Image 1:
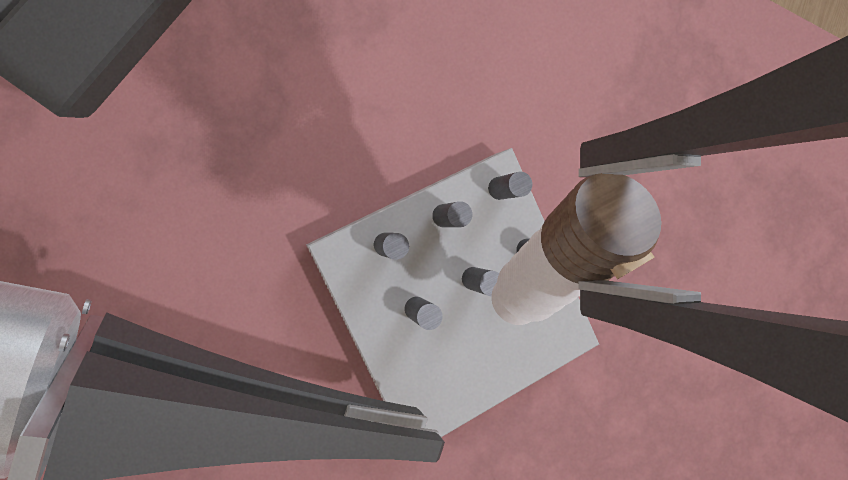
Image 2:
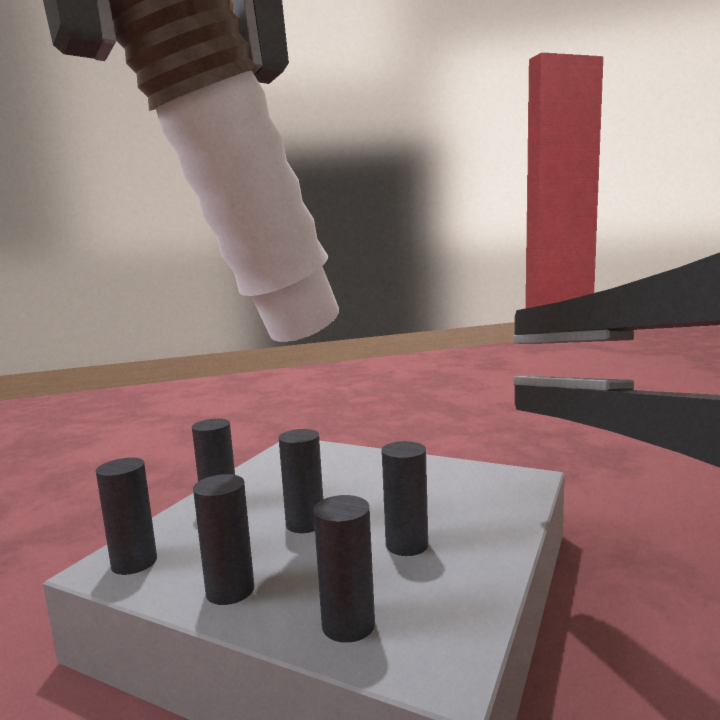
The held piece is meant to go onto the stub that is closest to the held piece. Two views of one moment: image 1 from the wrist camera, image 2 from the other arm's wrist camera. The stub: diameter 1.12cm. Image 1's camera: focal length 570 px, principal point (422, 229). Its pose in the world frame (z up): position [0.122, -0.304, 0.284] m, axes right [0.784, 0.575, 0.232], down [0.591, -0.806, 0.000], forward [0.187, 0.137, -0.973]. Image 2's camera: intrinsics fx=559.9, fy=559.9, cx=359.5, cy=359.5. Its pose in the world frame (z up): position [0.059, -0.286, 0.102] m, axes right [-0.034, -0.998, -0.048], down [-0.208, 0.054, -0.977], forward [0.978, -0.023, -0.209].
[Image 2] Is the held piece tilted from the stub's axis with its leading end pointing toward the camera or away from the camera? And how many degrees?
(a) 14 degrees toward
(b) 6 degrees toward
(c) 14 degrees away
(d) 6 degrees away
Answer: c

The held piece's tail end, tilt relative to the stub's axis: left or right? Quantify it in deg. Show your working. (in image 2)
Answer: Leading end at (304, 322)
50 mm back along its center line: (221, 130)
If it were straight, that would be at (291, 121)
The difference has a component of 67.6 px left
At about 4.31 px/mm, that's 67.6 / 4.31 = 15.7 mm
Its tail end leans asin(15.7 / 50) = 18° that way, so its leading end points right
So: left, 18 degrees

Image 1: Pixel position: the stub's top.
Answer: (492, 283)

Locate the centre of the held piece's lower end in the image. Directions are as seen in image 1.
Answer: (515, 300)

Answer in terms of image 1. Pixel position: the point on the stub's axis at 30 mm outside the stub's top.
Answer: (519, 290)

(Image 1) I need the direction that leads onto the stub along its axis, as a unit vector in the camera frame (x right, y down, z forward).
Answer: [-0.23, 0.00, 0.97]

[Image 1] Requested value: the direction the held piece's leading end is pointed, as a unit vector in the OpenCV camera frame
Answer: [-0.18, 0.39, 0.90]

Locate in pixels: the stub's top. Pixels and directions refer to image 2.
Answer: (298, 435)

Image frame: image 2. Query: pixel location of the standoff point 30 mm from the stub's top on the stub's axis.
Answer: (290, 327)

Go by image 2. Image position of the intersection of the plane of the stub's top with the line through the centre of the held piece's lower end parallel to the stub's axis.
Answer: (312, 434)

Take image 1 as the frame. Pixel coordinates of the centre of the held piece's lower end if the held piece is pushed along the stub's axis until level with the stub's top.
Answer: (487, 291)

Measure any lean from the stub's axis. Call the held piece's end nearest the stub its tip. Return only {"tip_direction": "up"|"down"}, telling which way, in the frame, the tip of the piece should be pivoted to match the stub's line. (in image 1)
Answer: {"tip_direction": "up"}

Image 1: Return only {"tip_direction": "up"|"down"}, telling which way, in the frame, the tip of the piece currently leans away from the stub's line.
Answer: {"tip_direction": "down"}
